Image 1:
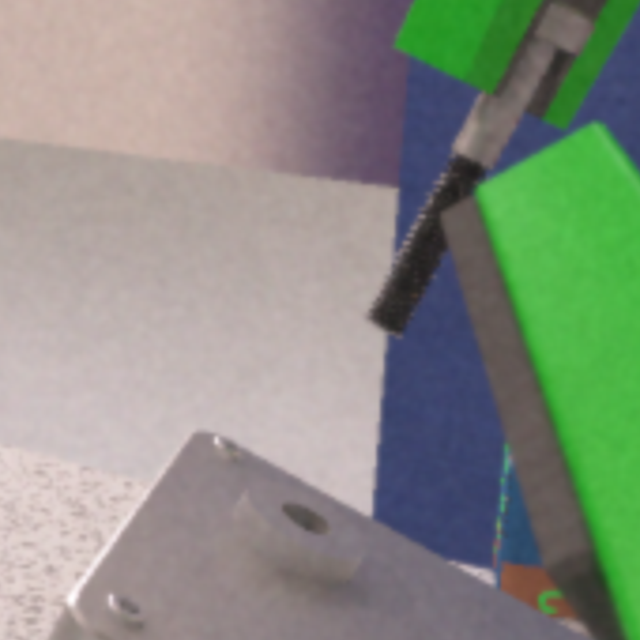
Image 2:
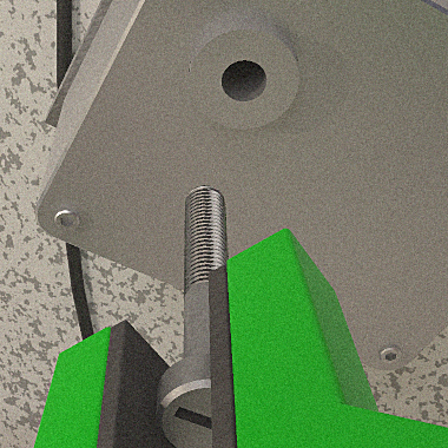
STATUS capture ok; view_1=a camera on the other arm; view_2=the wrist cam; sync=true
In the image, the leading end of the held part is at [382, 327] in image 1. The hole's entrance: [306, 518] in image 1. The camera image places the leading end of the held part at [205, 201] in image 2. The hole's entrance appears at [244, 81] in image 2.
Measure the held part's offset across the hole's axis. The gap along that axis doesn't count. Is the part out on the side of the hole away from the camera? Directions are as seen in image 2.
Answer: Yes

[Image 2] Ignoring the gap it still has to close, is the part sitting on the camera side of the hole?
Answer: No

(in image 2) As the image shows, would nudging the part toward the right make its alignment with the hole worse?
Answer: No

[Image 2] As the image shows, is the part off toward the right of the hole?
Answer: No

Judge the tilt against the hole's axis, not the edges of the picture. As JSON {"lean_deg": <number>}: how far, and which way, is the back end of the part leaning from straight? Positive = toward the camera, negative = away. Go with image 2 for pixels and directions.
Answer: {"lean_deg": 5}

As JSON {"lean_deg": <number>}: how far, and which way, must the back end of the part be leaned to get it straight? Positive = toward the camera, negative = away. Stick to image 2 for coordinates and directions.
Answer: {"lean_deg": -5}

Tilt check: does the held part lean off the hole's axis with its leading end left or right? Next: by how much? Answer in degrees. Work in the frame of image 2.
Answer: 1° left

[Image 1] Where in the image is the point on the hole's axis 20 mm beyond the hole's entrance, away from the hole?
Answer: [388, 375]

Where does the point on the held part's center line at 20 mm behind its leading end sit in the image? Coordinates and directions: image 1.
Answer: [471, 161]

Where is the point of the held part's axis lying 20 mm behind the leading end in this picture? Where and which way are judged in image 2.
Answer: [207, 299]

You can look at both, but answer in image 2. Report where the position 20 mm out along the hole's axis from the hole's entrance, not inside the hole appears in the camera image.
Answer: [247, 157]

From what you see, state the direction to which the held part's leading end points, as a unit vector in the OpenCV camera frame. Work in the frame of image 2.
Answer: [0.00, -0.59, 0.81]

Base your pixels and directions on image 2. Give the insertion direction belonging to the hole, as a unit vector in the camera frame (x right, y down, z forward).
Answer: [0.02, -0.65, 0.76]

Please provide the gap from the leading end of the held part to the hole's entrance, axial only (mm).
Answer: 25.8

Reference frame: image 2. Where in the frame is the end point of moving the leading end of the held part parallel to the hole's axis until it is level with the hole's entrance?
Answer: [206, 98]

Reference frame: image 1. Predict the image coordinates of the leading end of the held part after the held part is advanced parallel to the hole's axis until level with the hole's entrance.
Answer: [274, 519]

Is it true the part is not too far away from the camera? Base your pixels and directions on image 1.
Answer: Yes

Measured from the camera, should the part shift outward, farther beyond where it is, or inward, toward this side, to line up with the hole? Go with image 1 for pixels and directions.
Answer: Outward
